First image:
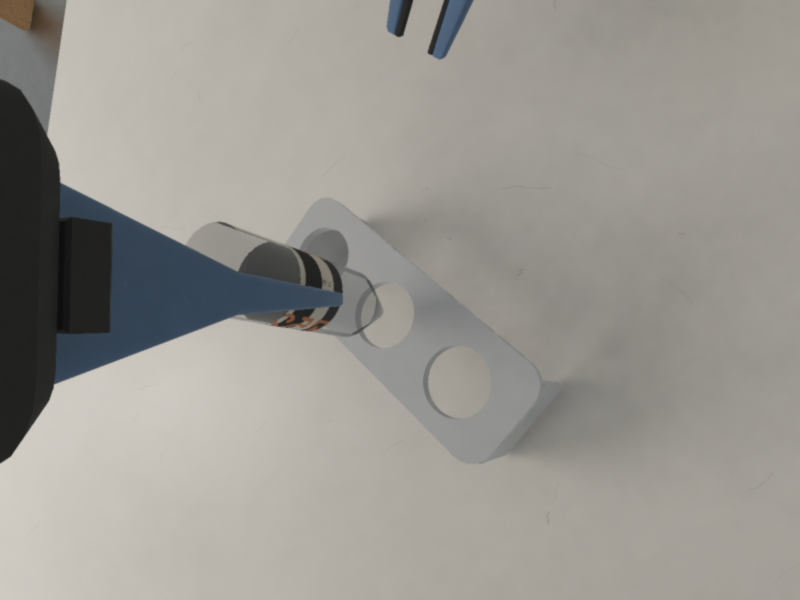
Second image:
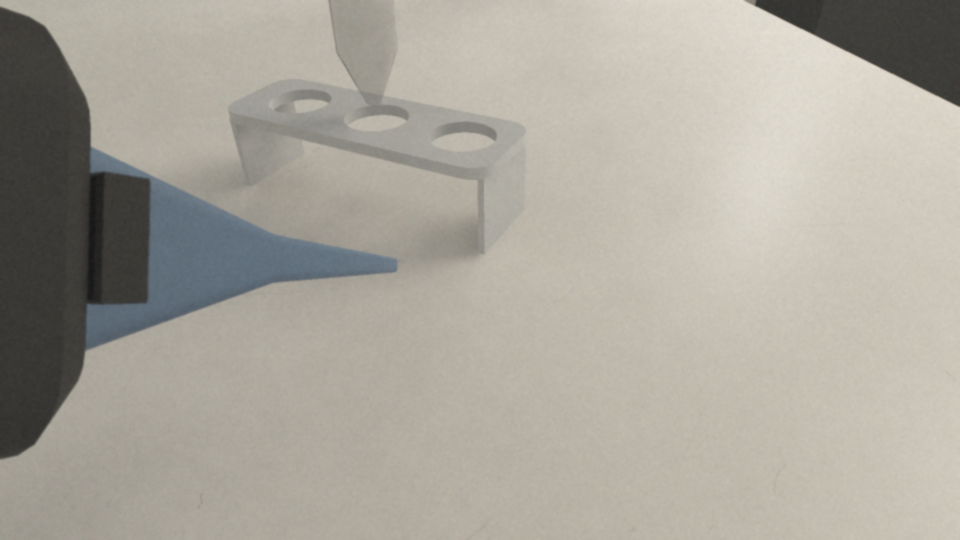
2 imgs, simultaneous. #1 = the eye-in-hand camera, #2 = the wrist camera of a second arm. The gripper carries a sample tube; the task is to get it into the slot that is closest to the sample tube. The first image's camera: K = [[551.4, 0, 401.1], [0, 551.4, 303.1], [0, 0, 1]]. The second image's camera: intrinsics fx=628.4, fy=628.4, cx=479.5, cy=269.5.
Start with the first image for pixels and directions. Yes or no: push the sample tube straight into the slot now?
Yes. It's lined up and straight, so slide it straight in.
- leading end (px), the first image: (376, 311)
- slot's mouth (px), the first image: (383, 314)
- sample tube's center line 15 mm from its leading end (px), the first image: (358, 306)
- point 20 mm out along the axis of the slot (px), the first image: (360, 308)
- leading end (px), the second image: (373, 102)
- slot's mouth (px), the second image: (376, 117)
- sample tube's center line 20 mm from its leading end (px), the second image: (368, 57)
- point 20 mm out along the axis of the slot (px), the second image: (371, 74)
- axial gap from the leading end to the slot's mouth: 7.4 mm
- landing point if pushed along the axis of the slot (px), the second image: (375, 117)
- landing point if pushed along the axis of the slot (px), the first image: (384, 313)
